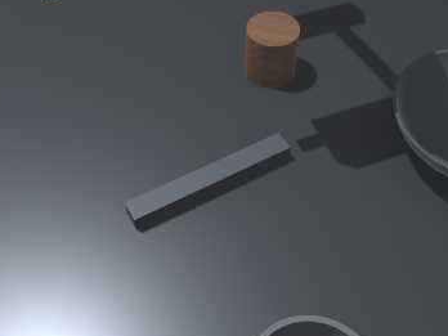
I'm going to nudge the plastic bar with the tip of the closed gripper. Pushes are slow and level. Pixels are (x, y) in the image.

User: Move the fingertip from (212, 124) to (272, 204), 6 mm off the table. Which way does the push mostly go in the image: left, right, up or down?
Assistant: down

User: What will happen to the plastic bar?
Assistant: It slides, and turns clockwise by about 45° (seen from above).
